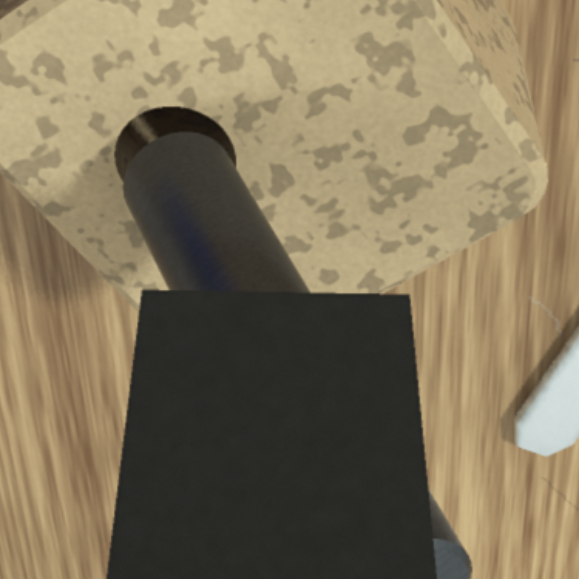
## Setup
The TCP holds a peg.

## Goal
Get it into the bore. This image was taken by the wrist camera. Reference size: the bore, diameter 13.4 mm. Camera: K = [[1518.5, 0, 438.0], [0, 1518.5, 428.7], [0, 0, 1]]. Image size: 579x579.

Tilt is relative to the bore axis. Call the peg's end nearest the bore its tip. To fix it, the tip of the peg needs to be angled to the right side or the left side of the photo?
It needs to be angled to the right side.
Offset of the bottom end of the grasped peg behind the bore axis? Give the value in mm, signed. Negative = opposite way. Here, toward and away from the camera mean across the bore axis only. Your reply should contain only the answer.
0.4
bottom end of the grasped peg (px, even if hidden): [176, 178]
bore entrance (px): [175, 159]
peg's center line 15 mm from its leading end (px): [218, 255]
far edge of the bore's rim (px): [170, 209]
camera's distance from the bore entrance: 17.4 cm
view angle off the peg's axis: 36.1°
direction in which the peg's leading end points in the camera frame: [-0.40, -0.64, 0.66]
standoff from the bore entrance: 3.2 mm
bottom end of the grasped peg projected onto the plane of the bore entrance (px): [178, 163]
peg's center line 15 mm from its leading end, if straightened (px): [168, 257]
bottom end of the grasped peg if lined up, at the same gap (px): [173, 175]
